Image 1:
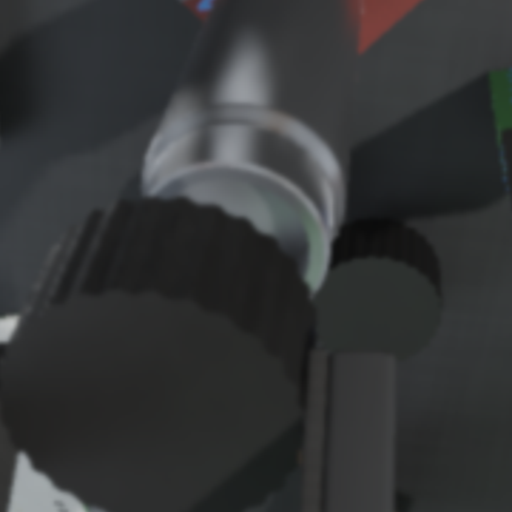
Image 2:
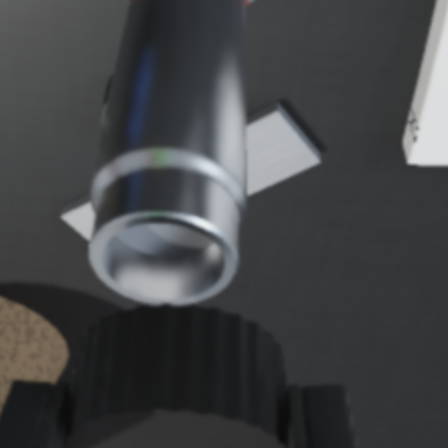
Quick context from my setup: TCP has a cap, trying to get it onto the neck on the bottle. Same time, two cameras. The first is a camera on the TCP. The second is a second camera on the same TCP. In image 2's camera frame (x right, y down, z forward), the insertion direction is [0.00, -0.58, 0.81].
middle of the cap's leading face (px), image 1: (175, 317)
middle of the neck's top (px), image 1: (229, 250)
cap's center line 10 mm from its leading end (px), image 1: (159, 375)
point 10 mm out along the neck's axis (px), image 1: (218, 297)
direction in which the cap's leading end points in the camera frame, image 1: [0.02, -0.56, 0.83]
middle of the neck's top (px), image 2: (163, 263)
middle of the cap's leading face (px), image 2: (180, 361)
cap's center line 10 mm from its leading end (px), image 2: (177, 418)
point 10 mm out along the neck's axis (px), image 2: (159, 313)
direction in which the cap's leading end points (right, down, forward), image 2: [-0.01, -0.58, 0.81]
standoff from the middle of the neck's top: 17.3 mm
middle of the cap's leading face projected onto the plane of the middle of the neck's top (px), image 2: (185, 273)
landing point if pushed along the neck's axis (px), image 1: (199, 233)

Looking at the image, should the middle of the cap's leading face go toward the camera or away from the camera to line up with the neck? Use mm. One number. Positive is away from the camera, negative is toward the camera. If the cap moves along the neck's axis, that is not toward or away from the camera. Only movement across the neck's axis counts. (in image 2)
-2.1

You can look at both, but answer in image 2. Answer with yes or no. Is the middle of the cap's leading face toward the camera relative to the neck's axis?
no

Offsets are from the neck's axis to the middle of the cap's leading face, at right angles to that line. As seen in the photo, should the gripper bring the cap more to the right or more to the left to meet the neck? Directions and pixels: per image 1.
It should bring it more to the right.

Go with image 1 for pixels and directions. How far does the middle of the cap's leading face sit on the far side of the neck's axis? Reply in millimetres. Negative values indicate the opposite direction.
-1.4

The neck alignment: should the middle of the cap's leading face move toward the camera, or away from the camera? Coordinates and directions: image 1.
away
